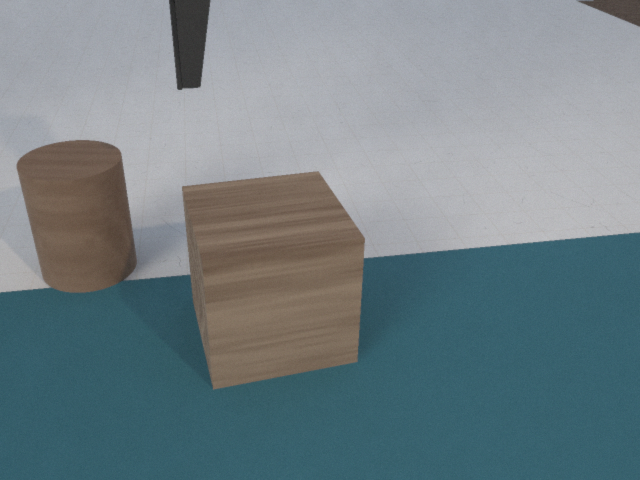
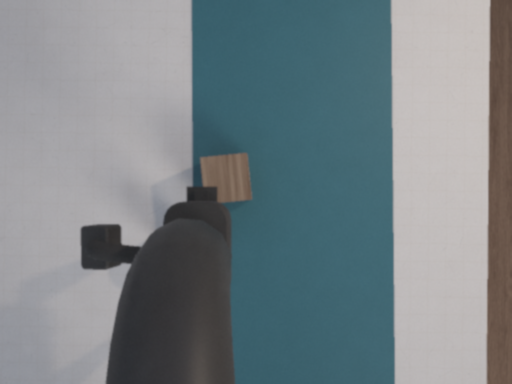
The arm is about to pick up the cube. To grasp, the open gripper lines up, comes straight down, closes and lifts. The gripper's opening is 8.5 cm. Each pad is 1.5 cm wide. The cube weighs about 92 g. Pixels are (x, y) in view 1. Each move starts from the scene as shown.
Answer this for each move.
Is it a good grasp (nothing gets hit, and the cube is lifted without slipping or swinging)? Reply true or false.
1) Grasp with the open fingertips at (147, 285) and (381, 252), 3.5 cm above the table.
true
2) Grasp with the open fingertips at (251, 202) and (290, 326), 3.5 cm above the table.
true
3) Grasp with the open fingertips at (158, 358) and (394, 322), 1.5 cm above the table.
true
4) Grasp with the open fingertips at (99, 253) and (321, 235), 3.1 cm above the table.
false
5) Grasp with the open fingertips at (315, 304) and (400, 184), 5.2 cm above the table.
false
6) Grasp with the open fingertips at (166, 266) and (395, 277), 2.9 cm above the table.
true
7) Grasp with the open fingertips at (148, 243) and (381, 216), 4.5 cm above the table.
true
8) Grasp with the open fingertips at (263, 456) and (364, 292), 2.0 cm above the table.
false
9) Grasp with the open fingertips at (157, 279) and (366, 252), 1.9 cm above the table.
true
